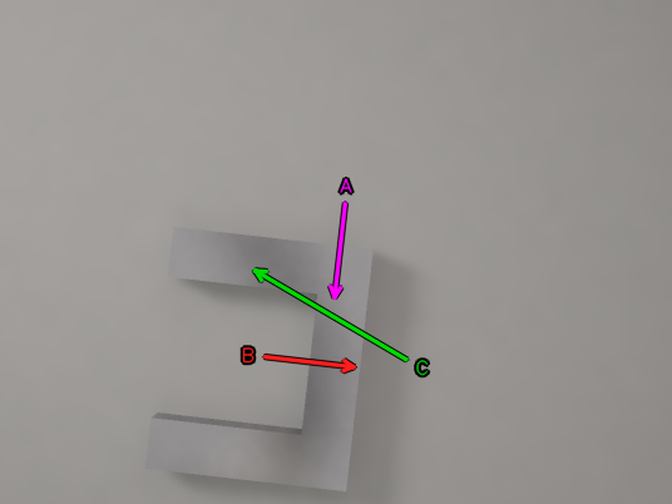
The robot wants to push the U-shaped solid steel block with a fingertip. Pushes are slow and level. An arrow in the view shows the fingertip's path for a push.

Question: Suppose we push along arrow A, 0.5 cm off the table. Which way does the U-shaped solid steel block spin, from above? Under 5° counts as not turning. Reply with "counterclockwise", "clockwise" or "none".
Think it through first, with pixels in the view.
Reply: The push goes from (345, 203) to (334, 297).
In the view, it goes mostly down.
The center of mass is at (280, 359).
The push's line passes right of the center of mass.
Pushing down, right of the center of mass, turns it clockwise.
Answer: clockwise
